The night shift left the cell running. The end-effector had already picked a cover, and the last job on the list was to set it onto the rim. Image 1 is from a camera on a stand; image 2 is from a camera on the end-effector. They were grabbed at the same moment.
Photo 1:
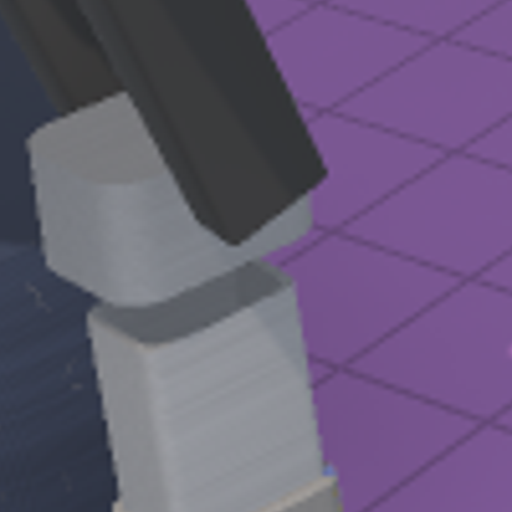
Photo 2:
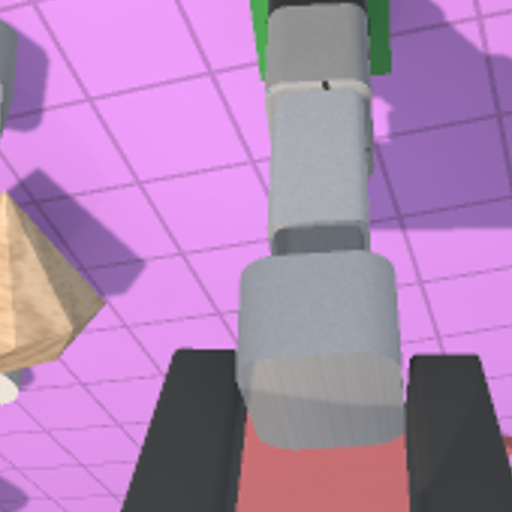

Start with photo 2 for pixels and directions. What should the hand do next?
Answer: Swing the cover's rear end 2° nearer to the camera, pivoting on its leading end. Roll it 3° clockwise, as seen from its rear end. Then guide it straight on.

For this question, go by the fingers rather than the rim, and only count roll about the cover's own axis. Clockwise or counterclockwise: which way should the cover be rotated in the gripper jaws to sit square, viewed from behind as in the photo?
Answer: Clockwise

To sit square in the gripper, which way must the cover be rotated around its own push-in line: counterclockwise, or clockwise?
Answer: It must be rotated clockwise, by 6 degrees.

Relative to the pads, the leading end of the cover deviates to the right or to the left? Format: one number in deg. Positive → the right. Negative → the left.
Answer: -2
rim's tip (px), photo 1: [190, 297]
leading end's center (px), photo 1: [179, 243]
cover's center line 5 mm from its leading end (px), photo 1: [173, 196]
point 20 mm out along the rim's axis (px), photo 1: [158, 115]
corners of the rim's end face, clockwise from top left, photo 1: [79, 313], [232, 241], [300, 282], [145, 356]
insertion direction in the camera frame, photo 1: [0.10, 0.91, 0.40]
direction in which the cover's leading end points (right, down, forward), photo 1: [0.08, 0.93, 0.37]
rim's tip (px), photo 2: [321, 267]
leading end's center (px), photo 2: [324, 307]
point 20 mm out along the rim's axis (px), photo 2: [321, 413]
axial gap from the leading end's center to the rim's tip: 6 mm
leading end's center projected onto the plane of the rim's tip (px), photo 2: [323, 267]
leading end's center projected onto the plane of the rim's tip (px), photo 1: [189, 296]
